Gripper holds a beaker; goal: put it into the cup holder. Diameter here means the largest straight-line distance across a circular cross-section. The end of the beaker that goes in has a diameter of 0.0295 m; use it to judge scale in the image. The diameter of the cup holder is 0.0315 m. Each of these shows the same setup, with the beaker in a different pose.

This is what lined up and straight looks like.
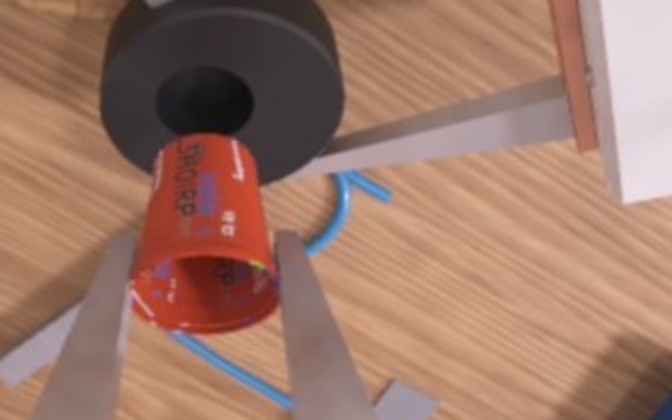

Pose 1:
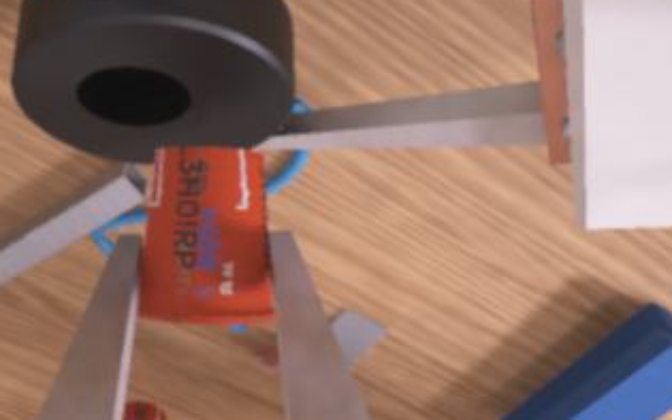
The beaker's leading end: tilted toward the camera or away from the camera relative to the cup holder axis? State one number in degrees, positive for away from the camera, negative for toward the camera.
-21
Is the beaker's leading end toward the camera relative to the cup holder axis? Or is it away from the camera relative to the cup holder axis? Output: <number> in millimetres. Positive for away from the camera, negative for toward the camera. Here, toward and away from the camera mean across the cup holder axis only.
1

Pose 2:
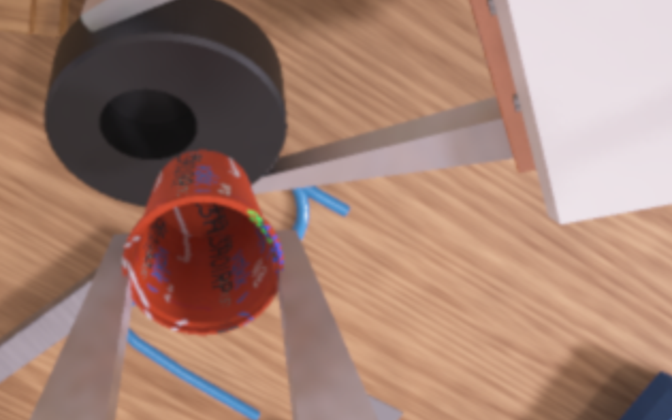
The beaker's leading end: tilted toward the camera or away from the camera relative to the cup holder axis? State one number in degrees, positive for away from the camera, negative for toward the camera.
25
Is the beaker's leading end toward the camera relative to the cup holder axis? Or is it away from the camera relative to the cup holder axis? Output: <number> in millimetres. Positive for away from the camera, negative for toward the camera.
4

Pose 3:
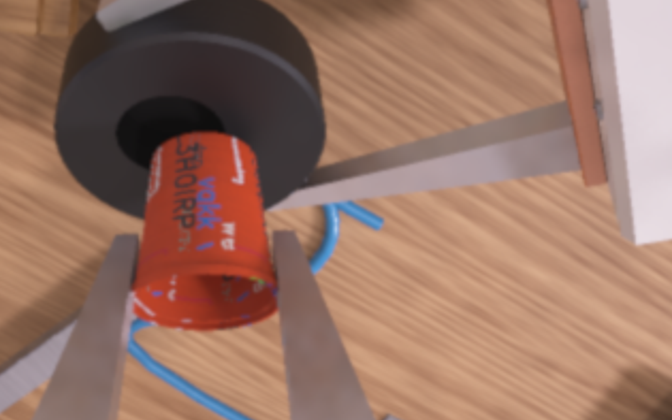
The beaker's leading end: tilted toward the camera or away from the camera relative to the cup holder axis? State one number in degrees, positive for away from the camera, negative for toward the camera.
-9
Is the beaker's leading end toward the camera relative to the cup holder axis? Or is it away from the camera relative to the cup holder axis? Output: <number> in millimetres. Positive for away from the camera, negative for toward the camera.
5

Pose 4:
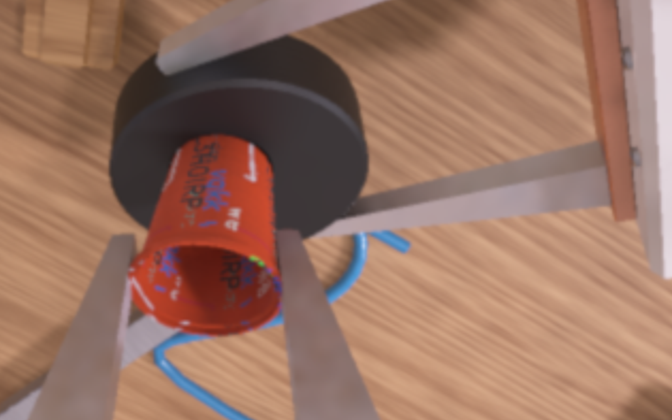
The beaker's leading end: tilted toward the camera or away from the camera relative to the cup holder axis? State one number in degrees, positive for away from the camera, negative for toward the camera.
4
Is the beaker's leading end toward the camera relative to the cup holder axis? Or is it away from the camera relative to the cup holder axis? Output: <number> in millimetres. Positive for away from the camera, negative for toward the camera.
-2

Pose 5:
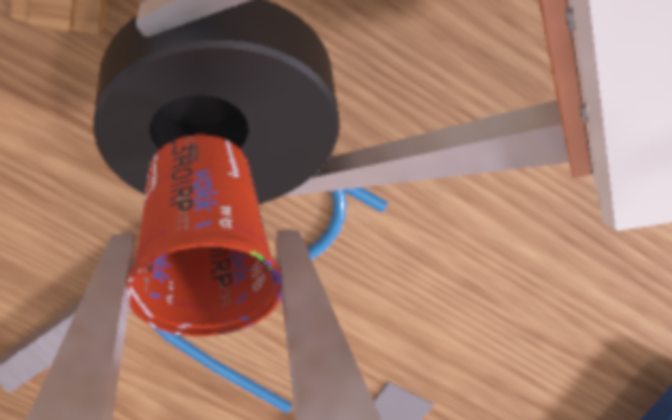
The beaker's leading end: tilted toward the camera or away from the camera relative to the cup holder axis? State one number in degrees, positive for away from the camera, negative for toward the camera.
6
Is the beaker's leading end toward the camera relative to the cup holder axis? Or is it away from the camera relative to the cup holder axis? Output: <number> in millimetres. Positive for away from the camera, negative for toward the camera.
-4

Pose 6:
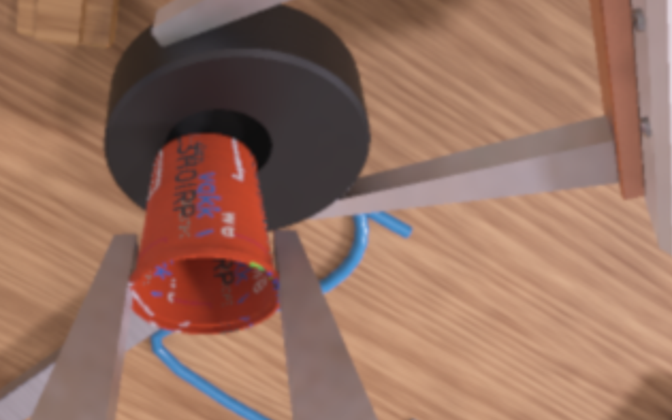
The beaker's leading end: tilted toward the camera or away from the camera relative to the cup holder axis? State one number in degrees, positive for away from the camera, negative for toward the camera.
-1
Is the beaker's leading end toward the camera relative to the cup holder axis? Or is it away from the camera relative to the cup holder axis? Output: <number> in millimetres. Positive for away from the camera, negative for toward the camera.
4

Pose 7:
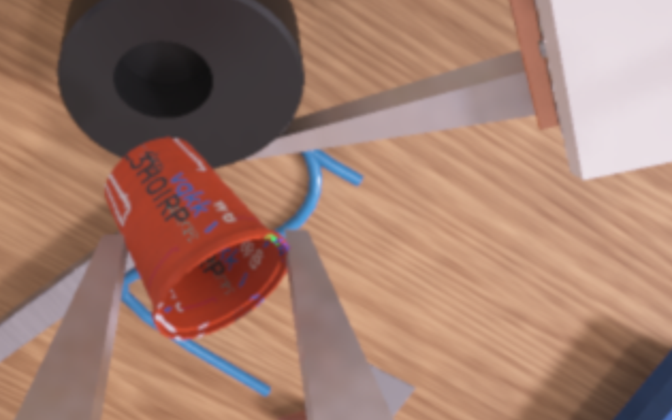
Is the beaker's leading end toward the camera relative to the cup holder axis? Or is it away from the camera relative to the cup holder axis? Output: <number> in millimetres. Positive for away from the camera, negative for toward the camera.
5
